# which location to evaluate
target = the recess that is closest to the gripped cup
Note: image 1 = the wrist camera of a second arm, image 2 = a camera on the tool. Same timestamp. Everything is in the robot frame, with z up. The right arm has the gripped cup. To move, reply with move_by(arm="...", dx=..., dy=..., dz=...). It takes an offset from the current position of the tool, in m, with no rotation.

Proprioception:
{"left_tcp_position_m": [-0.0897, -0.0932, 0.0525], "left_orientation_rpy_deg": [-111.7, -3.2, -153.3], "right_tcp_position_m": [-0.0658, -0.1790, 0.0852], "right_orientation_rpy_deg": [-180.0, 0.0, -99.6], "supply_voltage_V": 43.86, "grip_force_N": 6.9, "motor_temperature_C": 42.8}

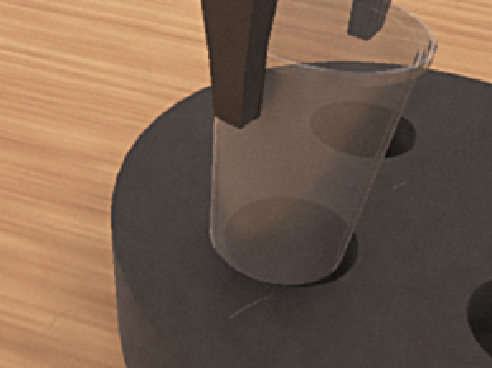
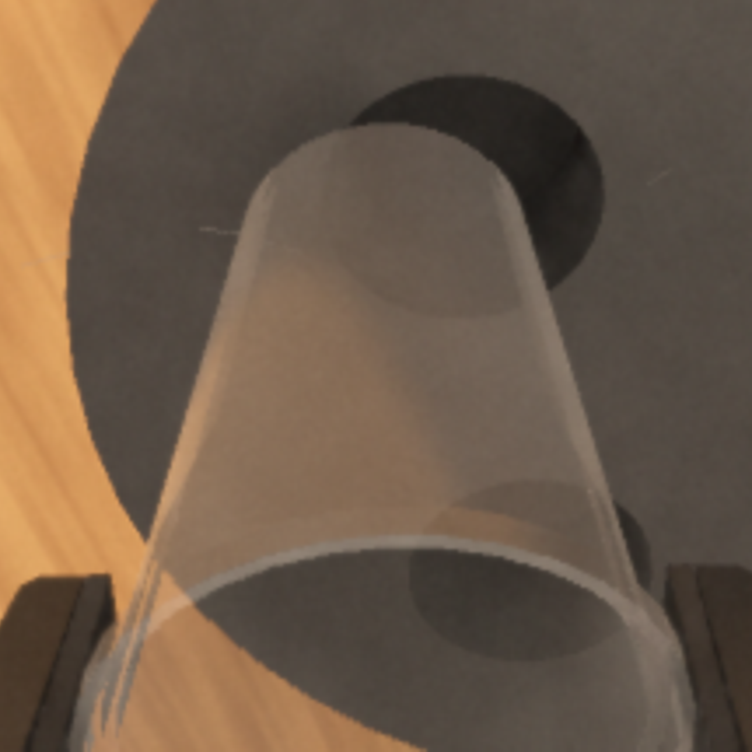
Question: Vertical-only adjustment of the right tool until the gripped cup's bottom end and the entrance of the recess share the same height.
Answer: move_by(arm="right", dx=0.0000, dy=0.0000, dz=-0.0070)
